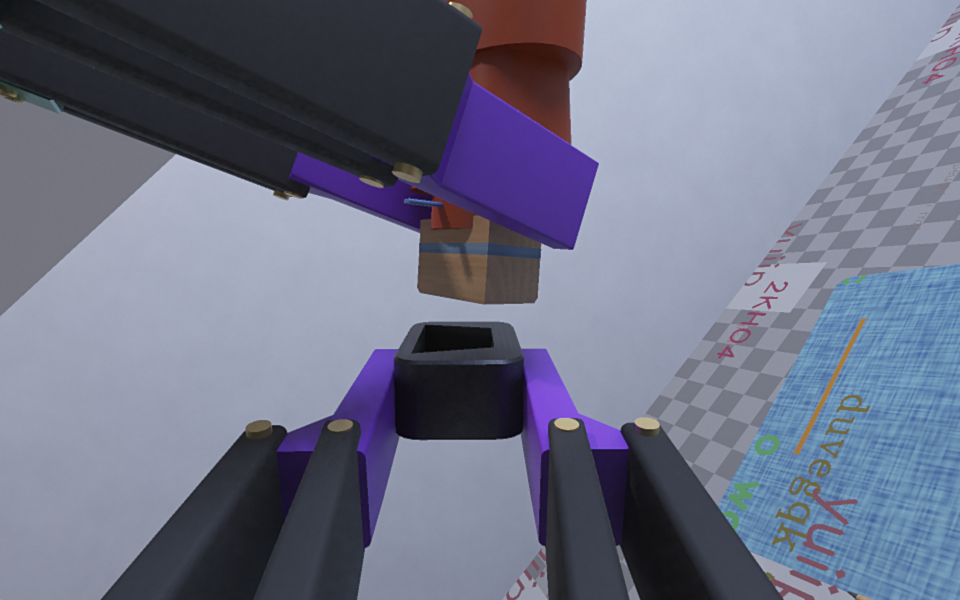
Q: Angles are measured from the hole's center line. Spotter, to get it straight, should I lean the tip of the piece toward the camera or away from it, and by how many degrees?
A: Away from the camera, 5°

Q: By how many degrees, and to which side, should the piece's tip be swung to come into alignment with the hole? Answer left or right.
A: 4 degrees, right

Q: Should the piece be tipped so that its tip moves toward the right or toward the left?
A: Its tip should move toward the right.

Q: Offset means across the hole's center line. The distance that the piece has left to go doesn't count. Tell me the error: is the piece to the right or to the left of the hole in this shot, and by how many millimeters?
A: To the right, 6.6 millimeters

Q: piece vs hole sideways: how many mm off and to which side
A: 6.6 mm, right

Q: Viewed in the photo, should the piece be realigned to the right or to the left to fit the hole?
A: Left

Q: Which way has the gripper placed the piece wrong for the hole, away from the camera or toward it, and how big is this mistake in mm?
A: Toward the camera, 2.7 mm.

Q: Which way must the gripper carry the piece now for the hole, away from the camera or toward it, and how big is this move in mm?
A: Away from the camera, 2.7 mm.

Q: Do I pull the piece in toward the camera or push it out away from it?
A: Push it out away from the camera, 2.7 mm.
